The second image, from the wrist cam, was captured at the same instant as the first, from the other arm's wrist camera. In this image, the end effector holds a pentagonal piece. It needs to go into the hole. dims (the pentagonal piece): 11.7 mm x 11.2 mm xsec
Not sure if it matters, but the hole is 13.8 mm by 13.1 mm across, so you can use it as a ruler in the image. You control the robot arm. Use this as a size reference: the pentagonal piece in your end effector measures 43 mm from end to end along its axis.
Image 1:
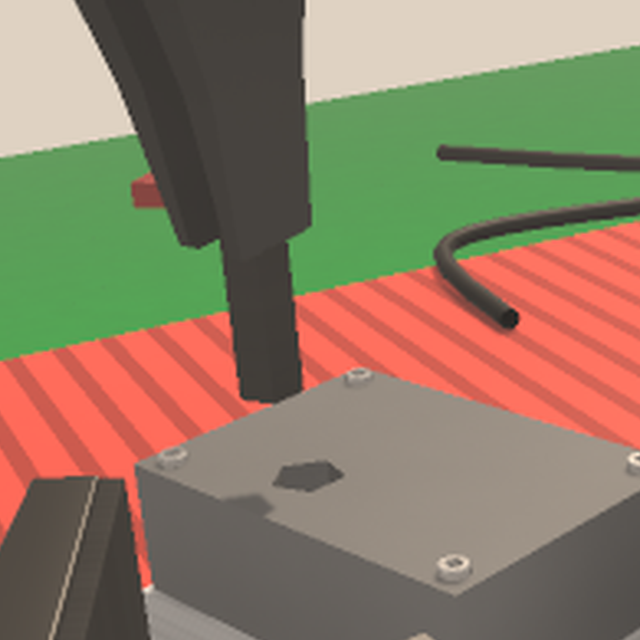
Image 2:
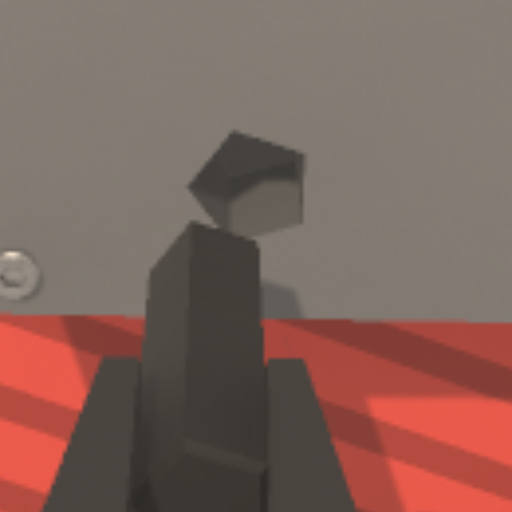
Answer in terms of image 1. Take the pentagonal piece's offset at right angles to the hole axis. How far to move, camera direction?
2.1 mm toward the camera.

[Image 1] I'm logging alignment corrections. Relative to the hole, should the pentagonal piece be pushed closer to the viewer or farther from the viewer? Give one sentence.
It should be pushed closer to the viewer.
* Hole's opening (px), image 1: [307, 476]
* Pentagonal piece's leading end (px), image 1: [271, 394]
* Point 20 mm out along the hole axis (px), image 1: [296, 375]
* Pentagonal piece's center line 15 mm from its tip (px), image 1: [262, 316]
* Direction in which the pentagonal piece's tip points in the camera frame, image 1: [0.08, 0.92, 0.38]
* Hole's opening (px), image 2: [251, 188]
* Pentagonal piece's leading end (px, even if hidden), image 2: [209, 270]
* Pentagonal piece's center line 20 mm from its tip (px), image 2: [207, 365]
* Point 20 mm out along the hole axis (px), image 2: [255, 265]
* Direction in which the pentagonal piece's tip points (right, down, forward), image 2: [-0.01, -0.28, 0.96]
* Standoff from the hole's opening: 16.1 mm
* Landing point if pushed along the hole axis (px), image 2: [210, 207]
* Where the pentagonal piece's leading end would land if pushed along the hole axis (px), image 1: [281, 474]

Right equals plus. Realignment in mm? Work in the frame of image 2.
4.7 mm
